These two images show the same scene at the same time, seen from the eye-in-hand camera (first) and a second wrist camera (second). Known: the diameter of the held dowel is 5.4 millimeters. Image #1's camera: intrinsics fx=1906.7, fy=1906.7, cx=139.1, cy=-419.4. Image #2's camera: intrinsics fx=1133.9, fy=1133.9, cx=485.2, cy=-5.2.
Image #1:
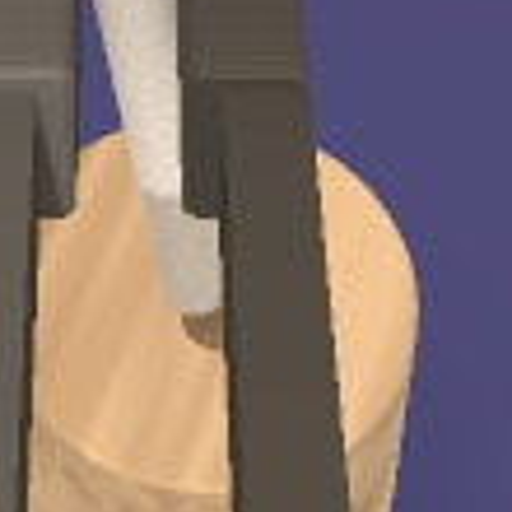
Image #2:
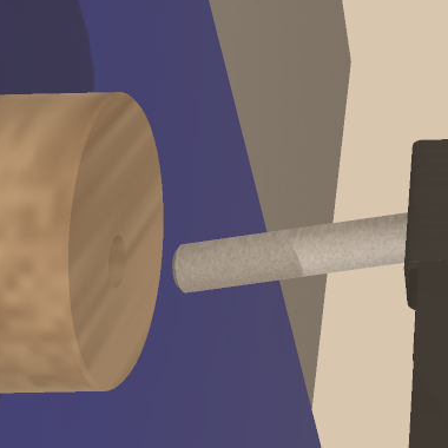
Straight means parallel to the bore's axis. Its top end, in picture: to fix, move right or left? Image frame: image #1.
right

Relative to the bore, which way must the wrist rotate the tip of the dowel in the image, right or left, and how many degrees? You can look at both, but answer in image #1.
Left, 9 degrees

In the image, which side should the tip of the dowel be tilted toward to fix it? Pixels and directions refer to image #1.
Left

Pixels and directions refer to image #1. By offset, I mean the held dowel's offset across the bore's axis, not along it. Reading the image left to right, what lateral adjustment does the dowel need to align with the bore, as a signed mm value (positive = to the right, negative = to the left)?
+1.7 mm

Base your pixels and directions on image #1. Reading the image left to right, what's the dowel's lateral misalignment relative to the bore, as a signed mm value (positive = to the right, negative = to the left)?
-1.7 mm

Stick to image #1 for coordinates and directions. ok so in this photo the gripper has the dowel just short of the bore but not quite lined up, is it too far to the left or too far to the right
too far to the left

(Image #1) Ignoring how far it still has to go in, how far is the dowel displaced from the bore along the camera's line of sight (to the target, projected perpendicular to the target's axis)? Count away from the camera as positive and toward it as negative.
-3.1 mm
